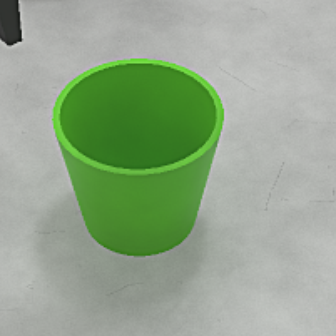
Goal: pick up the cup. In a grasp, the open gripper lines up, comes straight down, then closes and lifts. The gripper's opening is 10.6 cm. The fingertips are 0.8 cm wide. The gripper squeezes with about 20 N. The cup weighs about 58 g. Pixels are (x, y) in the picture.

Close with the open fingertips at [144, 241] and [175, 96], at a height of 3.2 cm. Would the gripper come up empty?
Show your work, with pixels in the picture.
Way in: clear.
The fingers overlap it by 4.0 cm from their tips.
Width at the pads: 8.0 cm
Once gripped, the pads press on it head-on.
Weight: about 58 g
Center of mass: [139, 170], 1.0 cm horizontally from the middle of where it's gripped
The pads can hold that.
Answer: No
